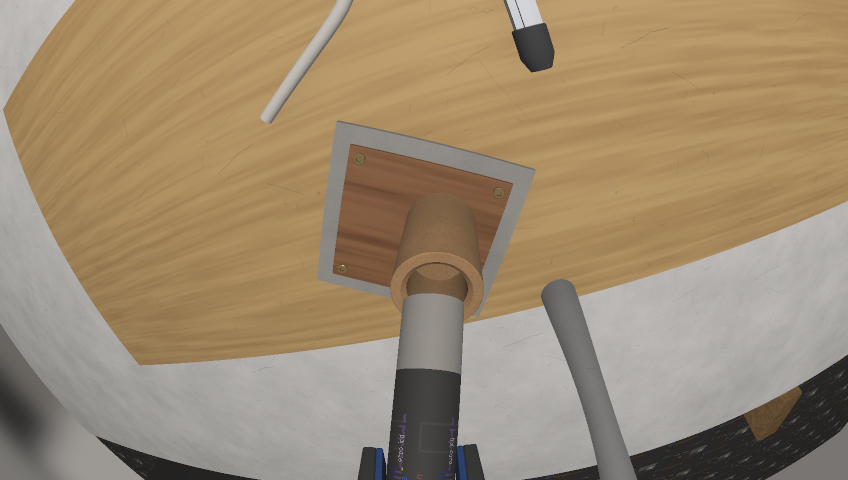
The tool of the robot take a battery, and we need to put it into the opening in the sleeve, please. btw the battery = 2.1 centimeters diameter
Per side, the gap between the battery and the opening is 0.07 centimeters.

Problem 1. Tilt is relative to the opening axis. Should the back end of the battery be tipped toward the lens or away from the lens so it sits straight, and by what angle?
Toward the lens, 32°
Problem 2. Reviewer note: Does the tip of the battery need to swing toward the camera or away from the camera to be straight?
The tip needs to swing 32° away from the camera.
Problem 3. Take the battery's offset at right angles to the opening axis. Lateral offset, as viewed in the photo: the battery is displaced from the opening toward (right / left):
Left
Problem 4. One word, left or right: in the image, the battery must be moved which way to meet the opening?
right
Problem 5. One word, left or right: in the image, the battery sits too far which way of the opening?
left
